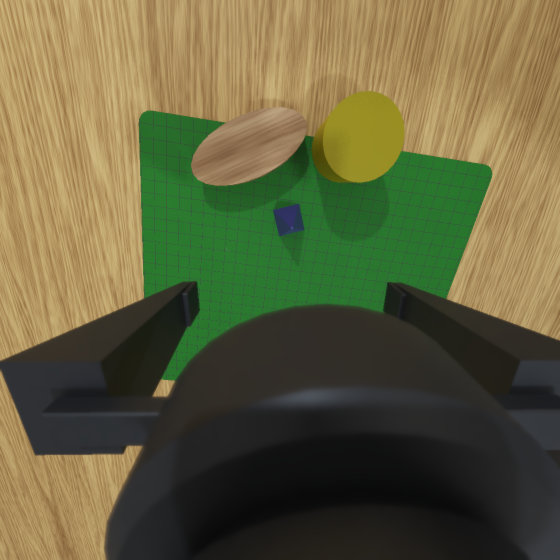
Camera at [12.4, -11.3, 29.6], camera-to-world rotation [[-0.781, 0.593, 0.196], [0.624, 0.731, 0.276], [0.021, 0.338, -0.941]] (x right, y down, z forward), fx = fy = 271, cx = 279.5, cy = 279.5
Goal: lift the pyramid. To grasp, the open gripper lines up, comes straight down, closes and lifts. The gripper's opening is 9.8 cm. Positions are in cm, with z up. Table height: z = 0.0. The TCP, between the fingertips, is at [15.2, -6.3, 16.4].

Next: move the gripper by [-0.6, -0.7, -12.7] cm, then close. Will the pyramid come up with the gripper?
Yes.

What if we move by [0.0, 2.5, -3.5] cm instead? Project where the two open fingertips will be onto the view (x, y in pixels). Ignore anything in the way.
[238, 301] and [383, 302]

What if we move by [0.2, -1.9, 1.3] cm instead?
[157, 280] and [370, 280]

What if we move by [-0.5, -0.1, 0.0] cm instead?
[203, 288] and [391, 289]

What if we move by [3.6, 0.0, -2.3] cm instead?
[167, 314] and [322, 314]
